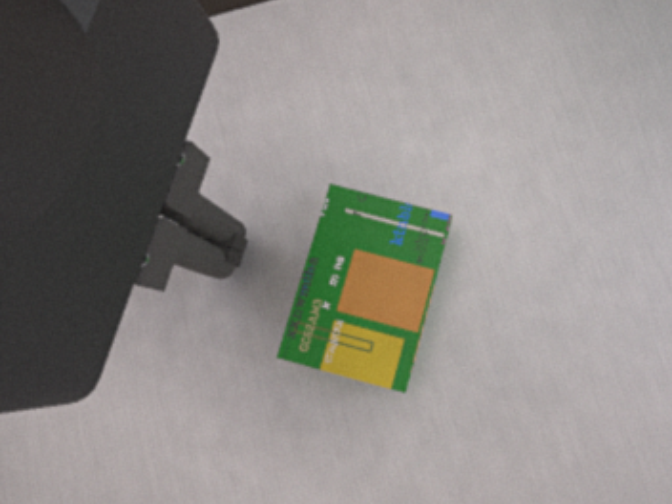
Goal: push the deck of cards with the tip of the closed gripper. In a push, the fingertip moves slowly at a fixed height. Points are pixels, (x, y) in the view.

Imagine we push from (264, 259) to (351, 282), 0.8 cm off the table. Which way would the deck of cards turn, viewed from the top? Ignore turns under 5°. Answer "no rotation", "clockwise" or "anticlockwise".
no rotation
